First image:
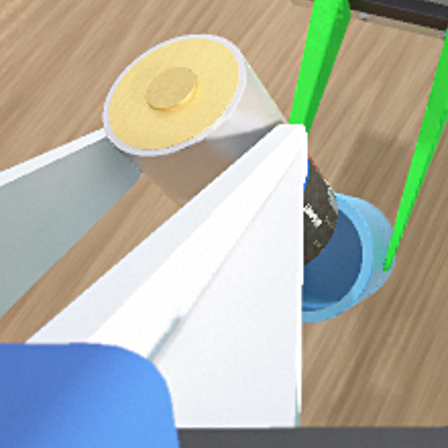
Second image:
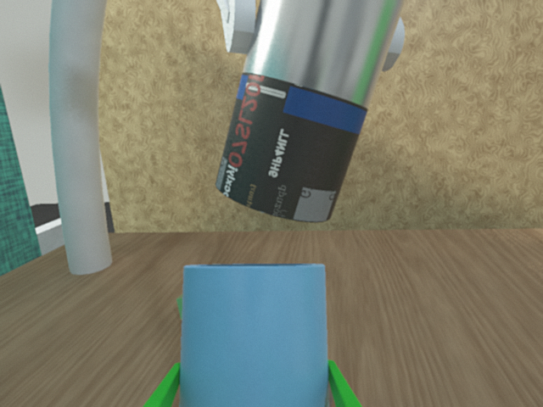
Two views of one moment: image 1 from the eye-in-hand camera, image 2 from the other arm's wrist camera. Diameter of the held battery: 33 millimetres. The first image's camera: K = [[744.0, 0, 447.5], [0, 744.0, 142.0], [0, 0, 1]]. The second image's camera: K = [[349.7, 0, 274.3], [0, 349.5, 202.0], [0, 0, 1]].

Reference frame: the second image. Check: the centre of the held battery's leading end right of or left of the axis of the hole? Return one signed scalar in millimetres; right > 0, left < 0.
5.4
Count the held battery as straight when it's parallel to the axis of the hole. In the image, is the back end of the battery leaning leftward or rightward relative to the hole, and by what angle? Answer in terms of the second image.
Rightward, 16°
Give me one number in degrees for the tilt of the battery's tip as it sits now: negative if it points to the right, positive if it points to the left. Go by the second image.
+16°
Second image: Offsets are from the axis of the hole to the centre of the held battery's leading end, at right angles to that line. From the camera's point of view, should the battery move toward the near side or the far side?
Toward the far side.
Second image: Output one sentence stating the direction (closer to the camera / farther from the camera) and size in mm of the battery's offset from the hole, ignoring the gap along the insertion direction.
The battery is 8.9 mm closer to the camera.
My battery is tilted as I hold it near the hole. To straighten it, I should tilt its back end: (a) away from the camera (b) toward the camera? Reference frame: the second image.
a
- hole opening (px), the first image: (307, 255)
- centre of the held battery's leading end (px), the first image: (282, 222)
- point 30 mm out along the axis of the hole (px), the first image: (281, 259)
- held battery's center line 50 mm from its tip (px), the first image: (197, 120)
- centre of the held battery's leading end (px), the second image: (273, 198)
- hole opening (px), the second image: (255, 264)
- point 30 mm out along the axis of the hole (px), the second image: (255, 165)
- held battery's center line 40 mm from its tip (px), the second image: (317, 48)
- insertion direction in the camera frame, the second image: [0.01, 0.99, -0.15]
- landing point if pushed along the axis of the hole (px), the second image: (274, 265)
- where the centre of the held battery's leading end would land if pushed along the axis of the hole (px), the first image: (298, 222)
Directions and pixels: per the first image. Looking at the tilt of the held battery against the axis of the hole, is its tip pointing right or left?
right
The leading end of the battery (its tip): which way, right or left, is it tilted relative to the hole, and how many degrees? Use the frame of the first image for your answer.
Right, 10°
